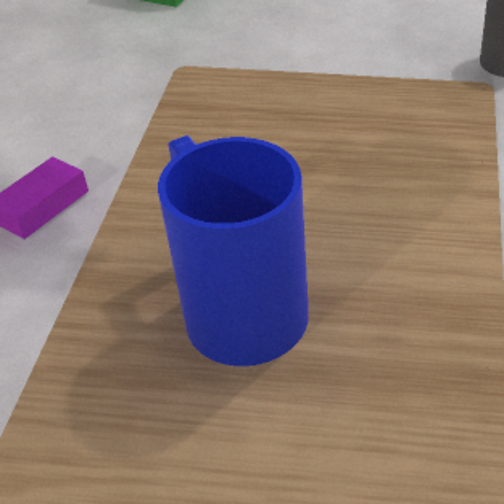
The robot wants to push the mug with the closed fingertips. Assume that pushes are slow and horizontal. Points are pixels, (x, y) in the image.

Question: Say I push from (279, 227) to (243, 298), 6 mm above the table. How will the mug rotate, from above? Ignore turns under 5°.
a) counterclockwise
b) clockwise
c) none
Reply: c
